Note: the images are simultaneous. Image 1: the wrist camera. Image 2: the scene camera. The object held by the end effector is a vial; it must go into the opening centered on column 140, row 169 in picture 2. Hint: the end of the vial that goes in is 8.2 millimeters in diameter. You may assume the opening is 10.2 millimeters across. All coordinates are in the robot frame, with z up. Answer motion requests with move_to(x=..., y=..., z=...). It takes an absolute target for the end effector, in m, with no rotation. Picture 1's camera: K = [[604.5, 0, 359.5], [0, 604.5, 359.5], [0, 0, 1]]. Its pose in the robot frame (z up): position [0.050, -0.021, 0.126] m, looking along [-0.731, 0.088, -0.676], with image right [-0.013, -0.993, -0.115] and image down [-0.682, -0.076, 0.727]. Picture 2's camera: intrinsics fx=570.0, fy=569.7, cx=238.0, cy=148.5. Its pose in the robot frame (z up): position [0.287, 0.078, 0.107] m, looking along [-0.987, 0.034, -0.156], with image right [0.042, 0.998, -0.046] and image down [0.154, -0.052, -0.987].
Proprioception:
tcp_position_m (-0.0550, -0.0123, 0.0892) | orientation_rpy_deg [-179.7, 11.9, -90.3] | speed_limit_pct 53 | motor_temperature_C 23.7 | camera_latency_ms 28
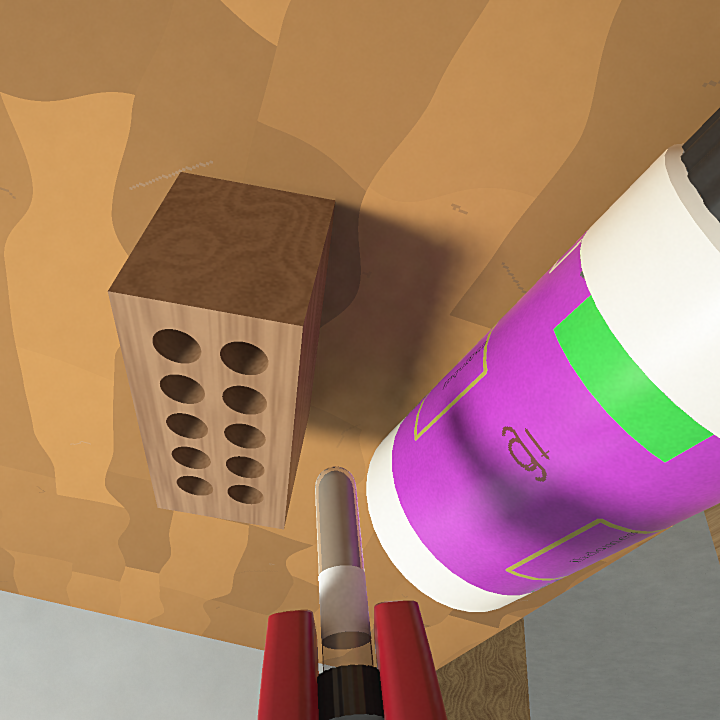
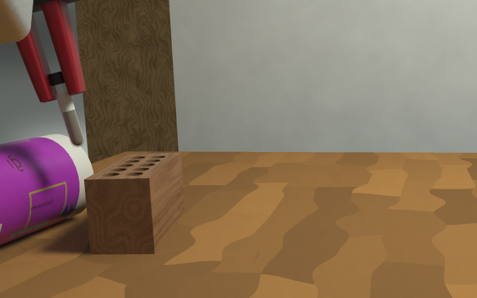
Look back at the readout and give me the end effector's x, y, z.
(-0.0550, -0.0123, 0.0892)
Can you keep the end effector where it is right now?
move_to(x=-0.0550, y=-0.0123, z=0.0892)
